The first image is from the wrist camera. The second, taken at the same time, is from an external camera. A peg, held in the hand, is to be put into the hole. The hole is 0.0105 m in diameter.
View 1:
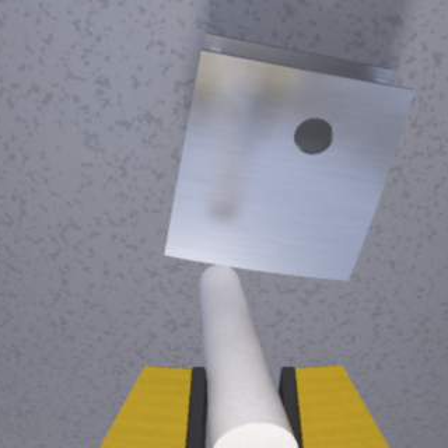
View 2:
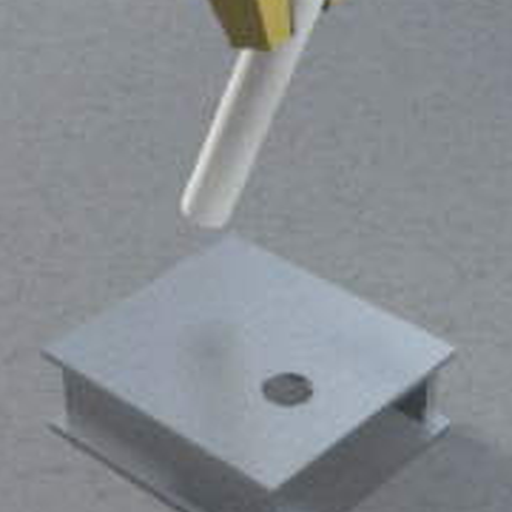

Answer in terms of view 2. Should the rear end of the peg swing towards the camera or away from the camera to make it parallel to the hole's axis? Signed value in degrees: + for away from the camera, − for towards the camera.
17
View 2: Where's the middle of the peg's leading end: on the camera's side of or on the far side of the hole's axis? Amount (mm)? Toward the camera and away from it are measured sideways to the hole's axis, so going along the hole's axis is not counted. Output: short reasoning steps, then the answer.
View 2: tip at (205, 209), hole at (288, 389)
View 1: tip at (219, 283), hole at (313, 136)
Let g be the gap along the axis, d the offset away from view 2's camera, and s the offset to the right in view 2
s ≈ -16.1 mm
In view 2 it looks 37.9 mm out along the axis: 0.77 g + 0.63 d + 0.02 s = 37.9
In view 1 it looks -35.0 mm across the axis (right is positive): -0.98 d - 0.21 s = -35.0
Solving: g = 17.6 mm, d = 39.2 mm
Answer: 39.2 mm to the far side
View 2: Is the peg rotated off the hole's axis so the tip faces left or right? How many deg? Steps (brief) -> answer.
Tip at (205, 209)
30 mm back along its center line: (244, 115)
If it were straight, that would be at (201, 83)
The difference has a component of 43.4 px right
At about 5.05 px/mm, that's 43.4 / 5.05 = 8.6 mm
Its rear end leans asin(8.6 / 30) = 17° that way, so its tip points left
Answer: 17° left
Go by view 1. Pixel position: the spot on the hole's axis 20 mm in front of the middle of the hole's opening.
(326, 172)
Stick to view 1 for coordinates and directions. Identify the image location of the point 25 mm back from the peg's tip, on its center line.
(225, 316)
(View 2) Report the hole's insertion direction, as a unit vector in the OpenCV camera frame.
[-0.01, 0.82, 0.57]
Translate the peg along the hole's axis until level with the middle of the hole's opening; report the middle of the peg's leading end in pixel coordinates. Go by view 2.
(207, 276)
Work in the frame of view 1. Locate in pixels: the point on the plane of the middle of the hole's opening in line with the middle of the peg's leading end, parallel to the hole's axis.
(221, 245)
